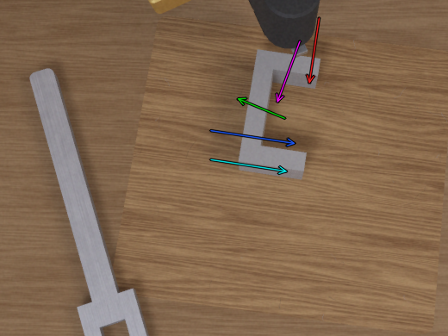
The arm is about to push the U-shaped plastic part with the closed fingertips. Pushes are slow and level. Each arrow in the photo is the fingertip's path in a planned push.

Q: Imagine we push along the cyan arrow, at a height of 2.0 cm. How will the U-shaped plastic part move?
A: It slides, and turns counterclockwise by about 30° (seen from above).

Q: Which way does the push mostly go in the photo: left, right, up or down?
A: right
